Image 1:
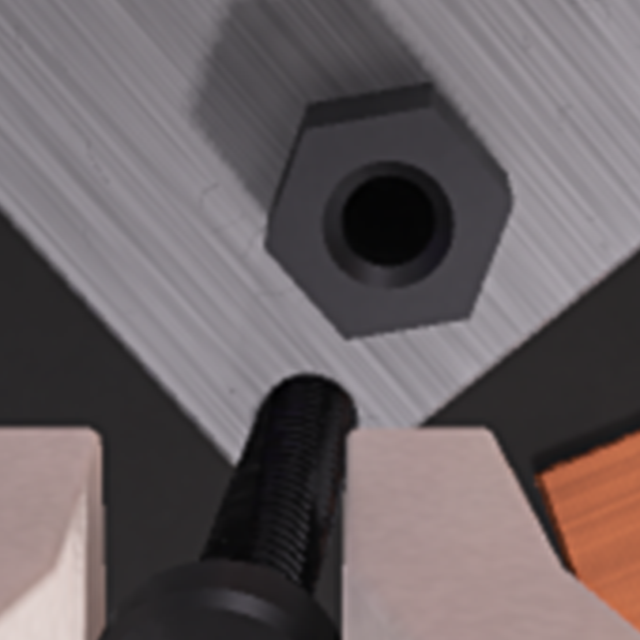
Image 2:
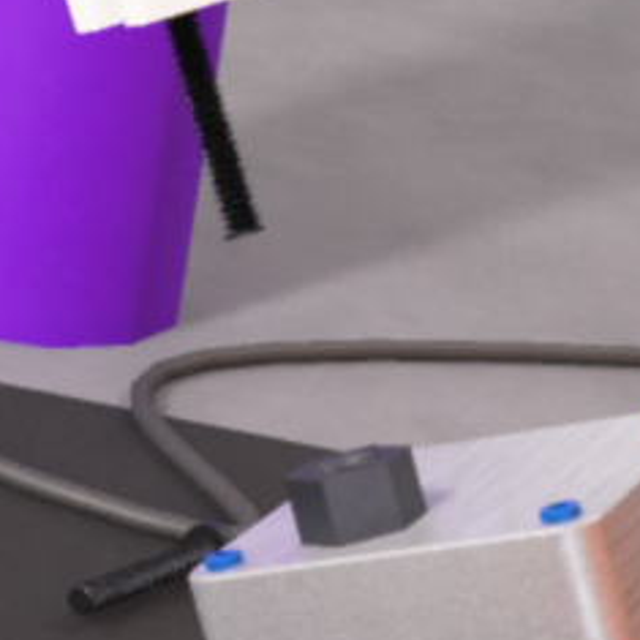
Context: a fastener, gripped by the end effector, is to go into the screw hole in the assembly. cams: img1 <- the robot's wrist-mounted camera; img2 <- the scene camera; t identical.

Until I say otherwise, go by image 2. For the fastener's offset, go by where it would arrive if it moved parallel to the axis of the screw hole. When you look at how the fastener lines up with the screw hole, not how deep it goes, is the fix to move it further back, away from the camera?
No
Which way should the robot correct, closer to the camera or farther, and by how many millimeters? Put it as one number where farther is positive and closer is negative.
-2.9 mm
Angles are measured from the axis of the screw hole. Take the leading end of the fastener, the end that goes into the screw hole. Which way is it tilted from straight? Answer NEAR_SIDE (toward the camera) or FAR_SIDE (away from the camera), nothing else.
NEAR_SIDE
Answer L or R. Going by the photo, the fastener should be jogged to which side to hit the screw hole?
R
